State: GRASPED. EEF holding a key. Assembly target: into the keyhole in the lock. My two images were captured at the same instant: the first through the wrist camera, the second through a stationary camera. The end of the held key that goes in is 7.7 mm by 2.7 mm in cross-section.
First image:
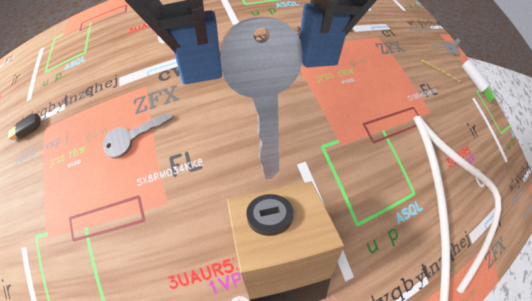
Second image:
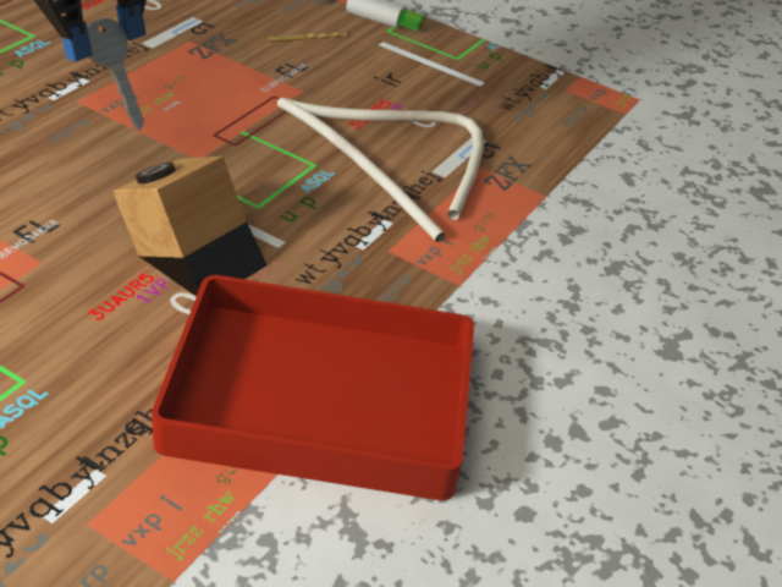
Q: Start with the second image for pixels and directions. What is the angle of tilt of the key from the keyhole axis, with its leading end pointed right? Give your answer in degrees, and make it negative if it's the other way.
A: 0.0
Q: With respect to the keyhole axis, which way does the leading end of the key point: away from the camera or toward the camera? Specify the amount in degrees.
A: 0.0 degrees
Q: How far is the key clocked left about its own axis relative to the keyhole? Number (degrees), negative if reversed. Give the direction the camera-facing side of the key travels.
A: 0.0
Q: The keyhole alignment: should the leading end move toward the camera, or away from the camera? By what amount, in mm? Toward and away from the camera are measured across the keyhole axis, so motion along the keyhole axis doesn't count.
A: 0 mm
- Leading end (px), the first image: (267, 176)
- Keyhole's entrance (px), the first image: (269, 211)
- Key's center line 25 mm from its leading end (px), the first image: (264, 115)
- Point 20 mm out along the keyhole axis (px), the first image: (267, 177)
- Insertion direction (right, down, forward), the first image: [0.04, 0.78, 0.62]
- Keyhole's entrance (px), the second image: (154, 169)
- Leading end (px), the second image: (138, 129)
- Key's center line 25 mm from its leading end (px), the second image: (119, 79)
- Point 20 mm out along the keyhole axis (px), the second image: (139, 130)
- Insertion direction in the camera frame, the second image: [0.28, 0.89, 0.35]
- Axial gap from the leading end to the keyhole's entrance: 21 mm
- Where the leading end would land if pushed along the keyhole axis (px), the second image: (154, 169)
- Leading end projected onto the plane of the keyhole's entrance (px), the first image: (269, 211)
